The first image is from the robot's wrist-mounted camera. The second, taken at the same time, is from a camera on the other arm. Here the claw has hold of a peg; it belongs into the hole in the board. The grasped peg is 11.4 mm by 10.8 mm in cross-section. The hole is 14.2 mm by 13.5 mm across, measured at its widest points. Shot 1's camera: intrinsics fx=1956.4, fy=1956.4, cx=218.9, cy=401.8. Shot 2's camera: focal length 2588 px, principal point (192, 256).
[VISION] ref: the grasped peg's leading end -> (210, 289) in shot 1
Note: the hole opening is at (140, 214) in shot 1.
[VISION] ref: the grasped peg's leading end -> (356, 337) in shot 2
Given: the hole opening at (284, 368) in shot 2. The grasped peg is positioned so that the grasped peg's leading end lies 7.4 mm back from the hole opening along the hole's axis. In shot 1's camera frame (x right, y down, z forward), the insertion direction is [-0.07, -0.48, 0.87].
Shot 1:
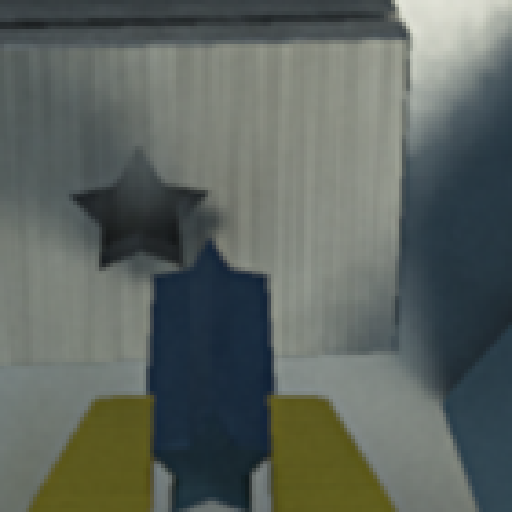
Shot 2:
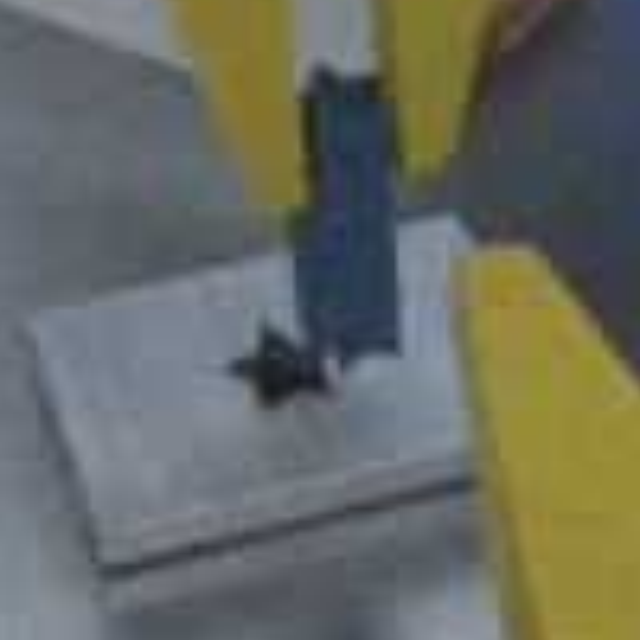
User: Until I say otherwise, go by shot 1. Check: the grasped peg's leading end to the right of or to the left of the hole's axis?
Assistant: right

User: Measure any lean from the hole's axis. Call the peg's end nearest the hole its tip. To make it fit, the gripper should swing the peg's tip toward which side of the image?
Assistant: Left

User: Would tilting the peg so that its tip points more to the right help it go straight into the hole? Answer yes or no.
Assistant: no

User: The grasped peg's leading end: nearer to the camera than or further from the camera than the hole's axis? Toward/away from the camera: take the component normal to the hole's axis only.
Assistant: further
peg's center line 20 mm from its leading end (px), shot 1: (211, 387)
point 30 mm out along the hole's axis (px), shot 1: (152, 352)
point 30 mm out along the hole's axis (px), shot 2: (279, 162)
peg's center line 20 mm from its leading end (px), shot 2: (344, 202)
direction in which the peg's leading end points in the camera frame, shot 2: [0.11, 0.71, 0.70]
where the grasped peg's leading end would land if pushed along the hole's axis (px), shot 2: (356, 385)
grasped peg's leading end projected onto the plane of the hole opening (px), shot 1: (205, 258)
